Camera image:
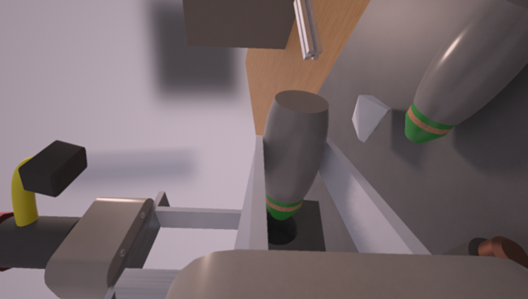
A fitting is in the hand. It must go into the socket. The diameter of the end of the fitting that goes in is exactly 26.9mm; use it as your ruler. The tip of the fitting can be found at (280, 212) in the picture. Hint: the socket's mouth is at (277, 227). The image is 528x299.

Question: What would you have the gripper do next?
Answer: Swing the fitting's back end 2° to the left and 3° toward the viewer, pivoting on its leading end. Move the fitting 8.3 mm toward the viewer. Then guide it straight in.
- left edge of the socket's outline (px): (257, 223)
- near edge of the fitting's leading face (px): (279, 219)
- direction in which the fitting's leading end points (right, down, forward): [-0.10, 0.82, 0.56]
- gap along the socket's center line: 6.0 mm
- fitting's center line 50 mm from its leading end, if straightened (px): (287, 157)
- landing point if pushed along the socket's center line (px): (279, 217)
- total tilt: 3°
